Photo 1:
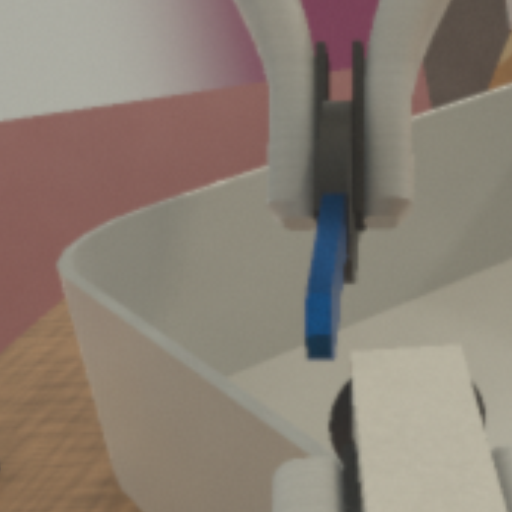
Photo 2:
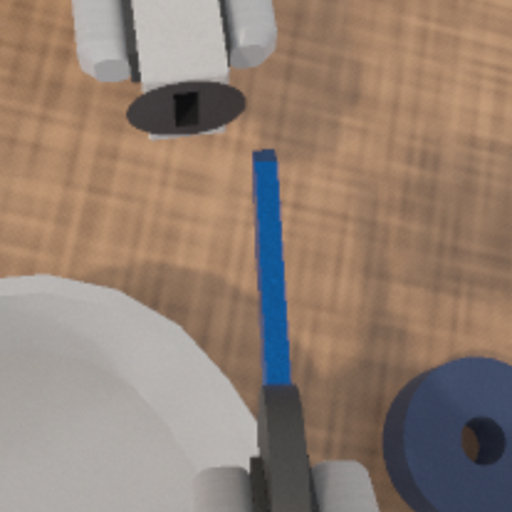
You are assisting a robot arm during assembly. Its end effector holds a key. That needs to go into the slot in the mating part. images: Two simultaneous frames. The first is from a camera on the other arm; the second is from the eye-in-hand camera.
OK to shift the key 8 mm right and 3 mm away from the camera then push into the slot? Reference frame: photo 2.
Not yet. That move goes the wrong way. Tilt the key's tail end 5° right and 3° away from the camera, pivoting on its tip. Move the key 8 mm left and 3 mm away from the camera. Then push it straight in.
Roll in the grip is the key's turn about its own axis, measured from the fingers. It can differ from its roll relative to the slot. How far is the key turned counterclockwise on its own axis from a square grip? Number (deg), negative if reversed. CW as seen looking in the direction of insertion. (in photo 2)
0
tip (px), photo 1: (318, 346)
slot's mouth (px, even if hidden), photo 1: (407, 424)
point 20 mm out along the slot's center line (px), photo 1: (391, 327)
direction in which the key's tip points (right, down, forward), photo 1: [-0.02, 0.35, -0.94]
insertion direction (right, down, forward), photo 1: [0.07, 0.31, -0.95]
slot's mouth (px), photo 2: (186, 109)
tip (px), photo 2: (263, 154)
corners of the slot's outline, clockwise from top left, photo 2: (173, 93), (199, 90), (199, 124), (175, 127)
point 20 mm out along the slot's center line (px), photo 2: (207, 263)
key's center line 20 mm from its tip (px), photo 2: (272, 318)
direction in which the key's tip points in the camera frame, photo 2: [-0.06, -0.92, 0.39]
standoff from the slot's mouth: 9 mm
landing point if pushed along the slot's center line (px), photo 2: (252, 87)
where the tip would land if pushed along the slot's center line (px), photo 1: (320, 391)
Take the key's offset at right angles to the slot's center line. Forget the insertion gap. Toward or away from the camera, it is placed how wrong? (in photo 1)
Too much toward the camera
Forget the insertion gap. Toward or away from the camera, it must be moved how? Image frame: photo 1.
Away from the camera
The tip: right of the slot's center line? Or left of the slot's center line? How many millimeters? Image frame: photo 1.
8 mm left
